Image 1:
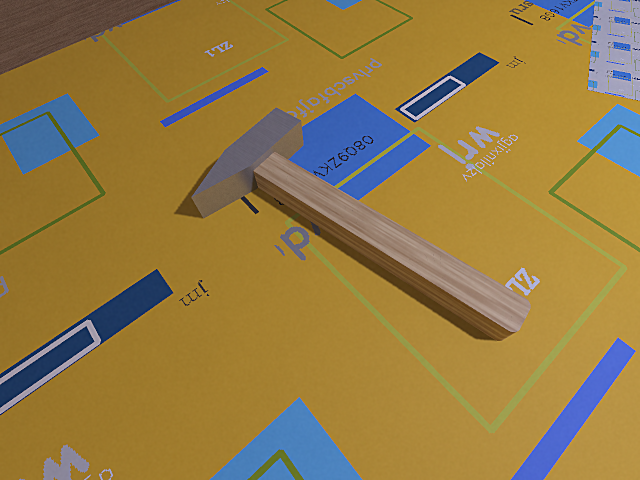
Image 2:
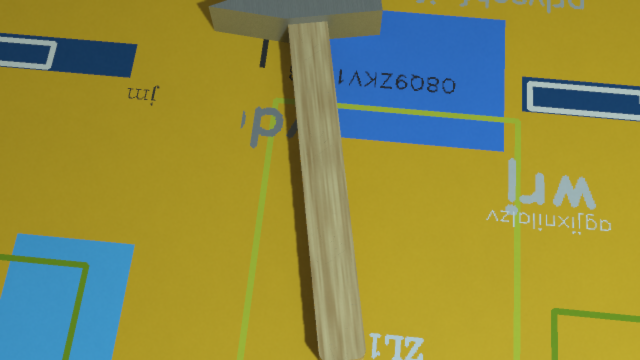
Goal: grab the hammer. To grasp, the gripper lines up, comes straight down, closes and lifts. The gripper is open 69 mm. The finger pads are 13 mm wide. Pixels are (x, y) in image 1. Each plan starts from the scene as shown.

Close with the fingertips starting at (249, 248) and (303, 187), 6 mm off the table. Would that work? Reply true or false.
false

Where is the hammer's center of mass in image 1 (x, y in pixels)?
(268, 164)

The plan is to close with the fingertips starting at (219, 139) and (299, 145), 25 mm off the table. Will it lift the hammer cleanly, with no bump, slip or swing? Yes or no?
No
